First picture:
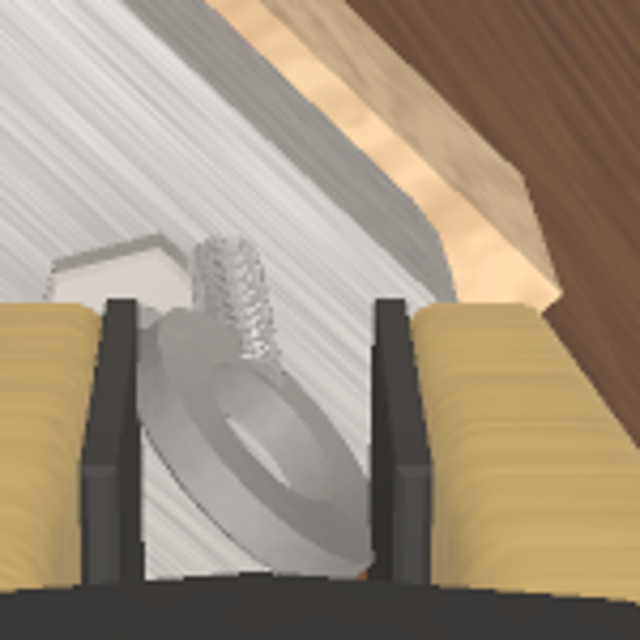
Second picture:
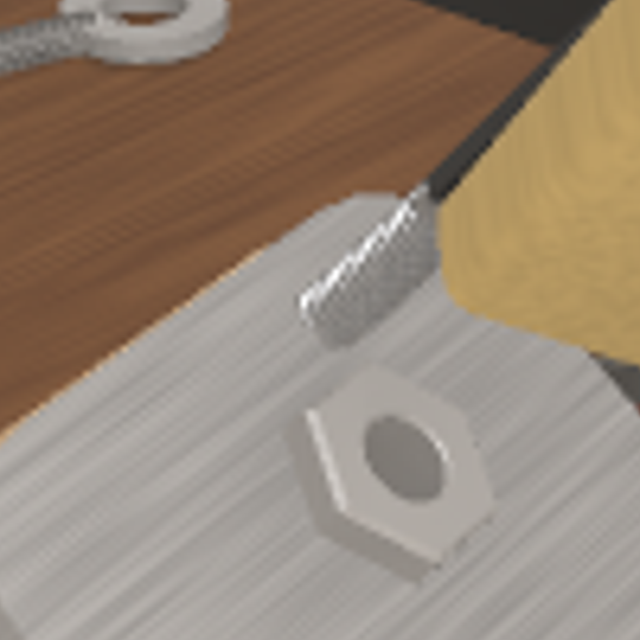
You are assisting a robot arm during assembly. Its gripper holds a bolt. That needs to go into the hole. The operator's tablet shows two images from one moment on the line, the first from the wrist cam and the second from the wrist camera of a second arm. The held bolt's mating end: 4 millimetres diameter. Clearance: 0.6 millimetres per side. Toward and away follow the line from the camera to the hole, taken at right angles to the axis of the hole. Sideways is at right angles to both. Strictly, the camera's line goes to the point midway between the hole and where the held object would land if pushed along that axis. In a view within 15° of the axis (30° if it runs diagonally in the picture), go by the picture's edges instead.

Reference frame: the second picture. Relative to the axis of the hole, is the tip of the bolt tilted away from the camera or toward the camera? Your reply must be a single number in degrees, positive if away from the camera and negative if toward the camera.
-9.4
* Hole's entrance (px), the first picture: [132, 349]
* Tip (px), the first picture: [224, 264]
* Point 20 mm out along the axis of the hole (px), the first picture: [109, 525]
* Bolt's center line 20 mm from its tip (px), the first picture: [261, 482]
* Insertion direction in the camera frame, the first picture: [0.00, -0.36, 0.93]
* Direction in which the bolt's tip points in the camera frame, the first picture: [-0.10, -0.48, 0.87]
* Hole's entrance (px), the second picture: [407, 457]
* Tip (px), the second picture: [325, 320]
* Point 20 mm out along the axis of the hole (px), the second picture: [631, 251]
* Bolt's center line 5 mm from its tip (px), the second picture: [387, 264]
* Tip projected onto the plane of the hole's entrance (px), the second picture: [299, 345]
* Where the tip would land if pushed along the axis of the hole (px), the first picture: [224, 246]

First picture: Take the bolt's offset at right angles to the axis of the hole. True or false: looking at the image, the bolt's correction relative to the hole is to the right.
False
